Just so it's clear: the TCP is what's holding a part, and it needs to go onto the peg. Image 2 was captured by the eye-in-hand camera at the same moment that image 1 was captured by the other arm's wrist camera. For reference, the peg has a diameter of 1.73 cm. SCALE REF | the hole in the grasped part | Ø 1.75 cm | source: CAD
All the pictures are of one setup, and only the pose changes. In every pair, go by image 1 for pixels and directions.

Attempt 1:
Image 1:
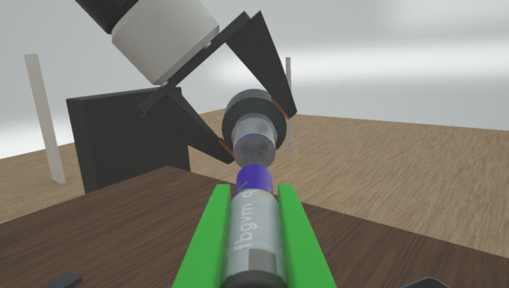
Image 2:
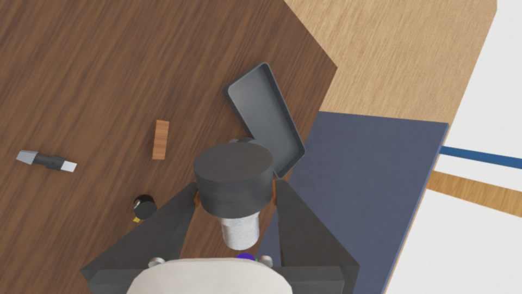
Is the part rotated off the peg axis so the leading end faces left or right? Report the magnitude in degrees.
0 degrees
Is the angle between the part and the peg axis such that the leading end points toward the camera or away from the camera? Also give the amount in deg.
0 degrees
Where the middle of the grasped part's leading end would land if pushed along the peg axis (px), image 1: (254, 179)

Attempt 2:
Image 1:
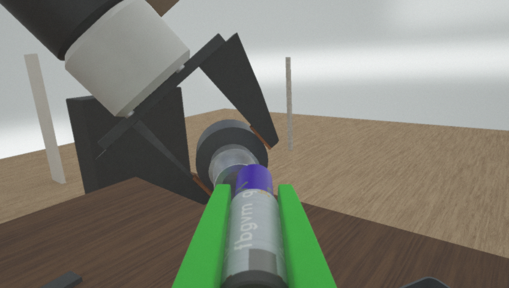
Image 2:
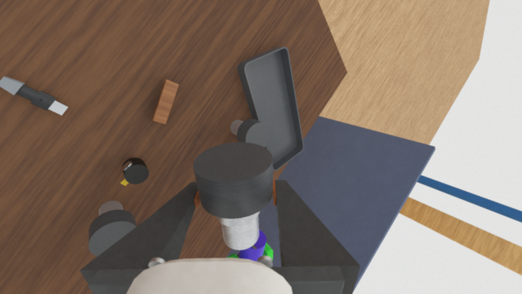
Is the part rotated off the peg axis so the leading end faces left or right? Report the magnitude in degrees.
Right, 8 degrees
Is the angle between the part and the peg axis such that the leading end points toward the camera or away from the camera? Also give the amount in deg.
Toward, 8 degrees
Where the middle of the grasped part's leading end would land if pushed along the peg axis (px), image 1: (238, 189)
